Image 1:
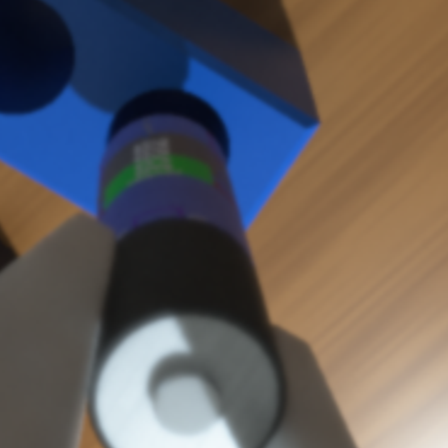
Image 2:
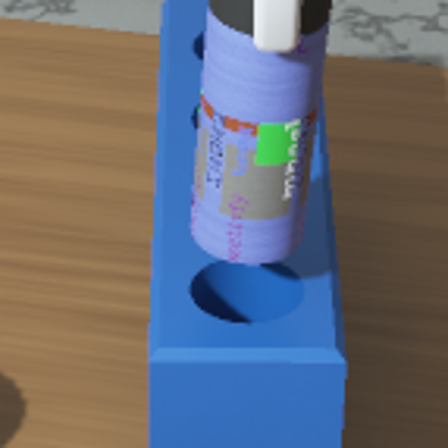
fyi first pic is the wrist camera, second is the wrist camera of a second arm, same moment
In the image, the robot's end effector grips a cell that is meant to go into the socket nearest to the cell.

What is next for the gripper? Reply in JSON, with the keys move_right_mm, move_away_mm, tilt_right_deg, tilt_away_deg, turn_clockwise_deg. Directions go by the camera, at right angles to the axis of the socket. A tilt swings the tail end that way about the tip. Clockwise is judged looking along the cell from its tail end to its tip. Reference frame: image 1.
{"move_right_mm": 0.2, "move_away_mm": -0.3, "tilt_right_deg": -4, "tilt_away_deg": 2, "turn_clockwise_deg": 0}
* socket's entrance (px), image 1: x=167, y=148
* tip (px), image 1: x=163, y=175
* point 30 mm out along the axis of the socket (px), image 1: x=158, y=222
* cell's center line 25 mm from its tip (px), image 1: x=170, y=239
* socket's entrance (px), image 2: x=247, y=289
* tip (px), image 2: x=246, y=231
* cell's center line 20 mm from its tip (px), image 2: x=257, y=128
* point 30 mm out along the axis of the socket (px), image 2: x=251, y=133
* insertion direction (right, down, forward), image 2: [0.01, 0.79, 0.61]
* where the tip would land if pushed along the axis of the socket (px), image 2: x=245, y=289
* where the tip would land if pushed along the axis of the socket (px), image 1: x=166, y=150
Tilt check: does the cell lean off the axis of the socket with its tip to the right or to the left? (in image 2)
left
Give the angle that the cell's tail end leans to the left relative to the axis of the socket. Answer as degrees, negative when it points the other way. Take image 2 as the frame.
-4
